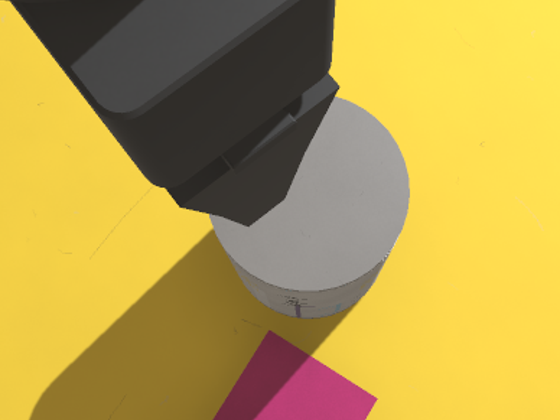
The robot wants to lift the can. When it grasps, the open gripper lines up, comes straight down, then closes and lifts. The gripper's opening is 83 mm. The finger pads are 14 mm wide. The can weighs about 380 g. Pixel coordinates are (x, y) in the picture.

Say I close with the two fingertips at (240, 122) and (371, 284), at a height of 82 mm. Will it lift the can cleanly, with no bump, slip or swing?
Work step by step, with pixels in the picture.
Way in: clear.
The fingers overlap it by 28 mm from their tips.
Width at the pads: 73 mm
Once gripped, the pads press on it head-on.
Weight: about 380 g
Center of mass: (308, 218), 0 mm horizontally from the middle of where it's gripped
The pads can hold that.
Answer: Yes
